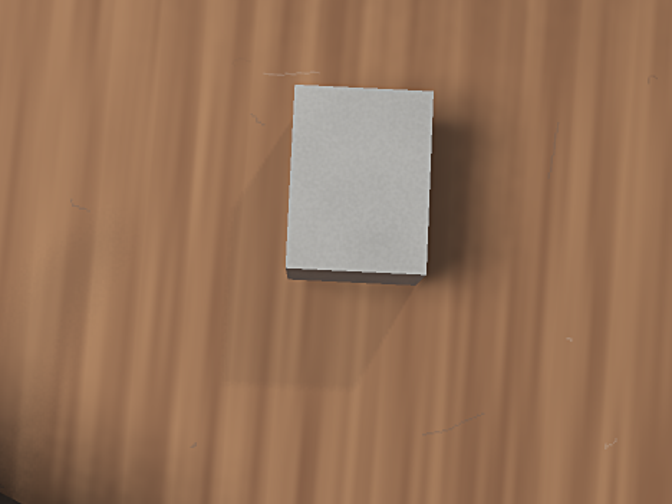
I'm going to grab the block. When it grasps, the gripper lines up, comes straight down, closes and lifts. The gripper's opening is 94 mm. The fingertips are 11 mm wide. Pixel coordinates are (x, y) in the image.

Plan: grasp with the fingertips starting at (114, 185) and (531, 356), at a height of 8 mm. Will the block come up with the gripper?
Yes.
